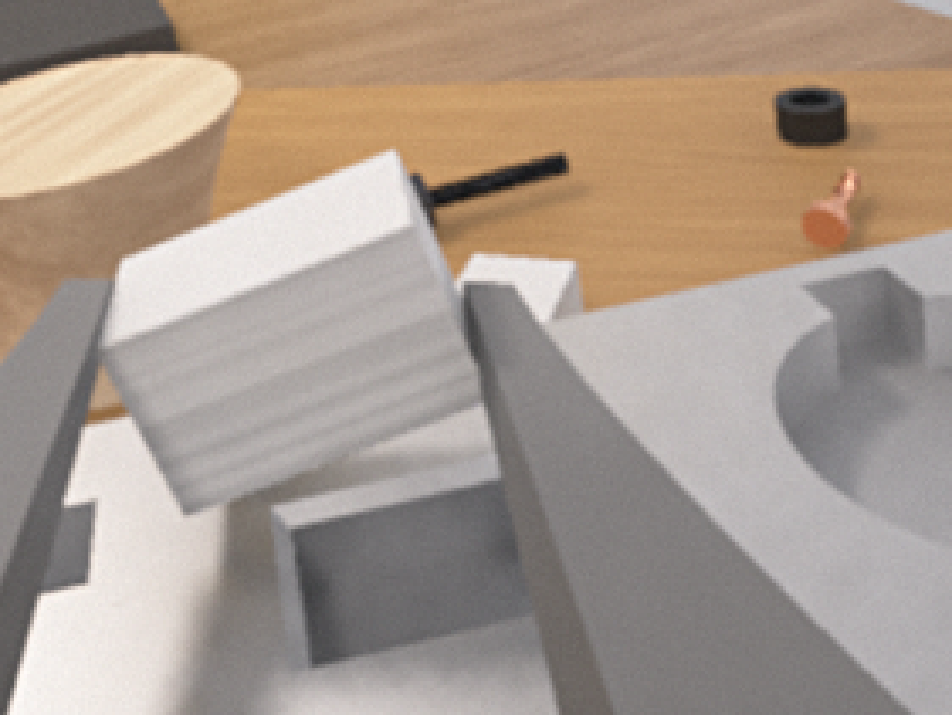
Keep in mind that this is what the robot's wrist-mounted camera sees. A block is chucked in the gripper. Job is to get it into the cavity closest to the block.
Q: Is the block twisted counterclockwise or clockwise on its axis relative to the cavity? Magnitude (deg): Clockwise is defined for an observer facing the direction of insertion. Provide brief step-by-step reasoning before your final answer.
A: Across its bottom, its midline runs from (192, 461) to (478, 351)
Matched to the cavity, that would run from (192, 472) to (474, 342)
So it's rolled about 6° clockwise
=> 6° clockwise

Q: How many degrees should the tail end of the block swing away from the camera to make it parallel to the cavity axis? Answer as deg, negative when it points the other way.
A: 0

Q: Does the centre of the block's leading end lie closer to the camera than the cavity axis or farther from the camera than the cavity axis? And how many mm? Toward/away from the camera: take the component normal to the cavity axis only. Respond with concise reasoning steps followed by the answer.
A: Bottom at (333, 406), cavity at (465, 538)
Gap along the axis ≈ 10.6 mm
Pushed straight in, it lands at (348, 479)
Its miss has a component of 78.3 px farther from the camera
Scale that way ≈ 5.83 px/mm
Offset = 78.3 / 5.83 = 13.4 mm
=> 13.4 mm farther

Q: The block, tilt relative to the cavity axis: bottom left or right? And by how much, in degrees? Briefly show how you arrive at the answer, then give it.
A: Bottom at (333, 406)
20 mm back along its center line: (269, 274)
If it were straight, that would be at (305, 262)
The difference has a component of 38.1 px left
At about 8.27 px/mm, that's 38.1 / 8.27 = 4.6 mm
Its tail end leans asin(4.6 / 20) = 13° that way, so its bottom points right
=> 13° right

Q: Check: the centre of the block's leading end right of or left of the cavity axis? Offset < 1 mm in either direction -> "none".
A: left

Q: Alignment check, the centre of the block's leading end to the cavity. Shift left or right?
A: right
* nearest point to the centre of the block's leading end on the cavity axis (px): (451, 458)
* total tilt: 13°
